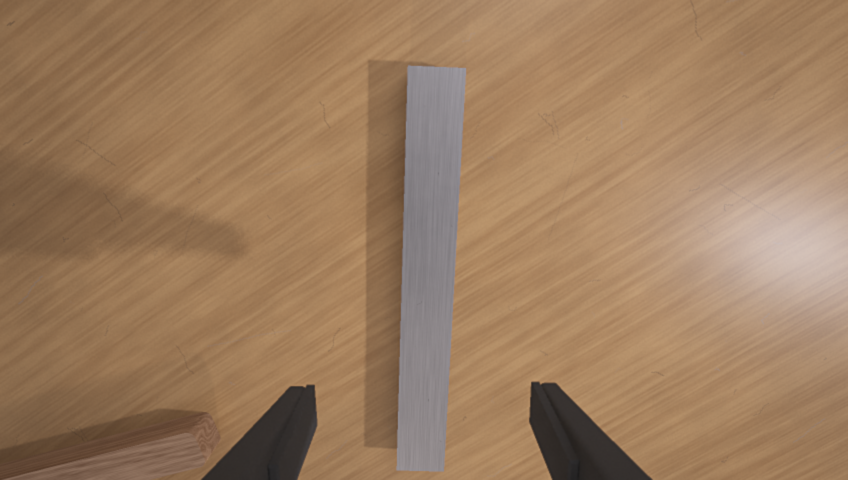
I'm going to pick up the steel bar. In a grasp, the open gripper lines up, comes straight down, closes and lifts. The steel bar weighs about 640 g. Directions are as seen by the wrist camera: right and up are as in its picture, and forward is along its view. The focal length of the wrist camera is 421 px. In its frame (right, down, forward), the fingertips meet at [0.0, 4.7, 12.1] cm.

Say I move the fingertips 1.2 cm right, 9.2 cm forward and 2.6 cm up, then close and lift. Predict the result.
It's held firmly, and lifts cleanly.

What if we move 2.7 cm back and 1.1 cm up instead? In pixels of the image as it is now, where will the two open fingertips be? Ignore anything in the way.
[285, 401] and [559, 397]

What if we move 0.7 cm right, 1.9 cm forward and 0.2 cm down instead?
[352, 389] and [537, 387]

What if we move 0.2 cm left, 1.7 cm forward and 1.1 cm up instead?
[323, 351] and [510, 349]
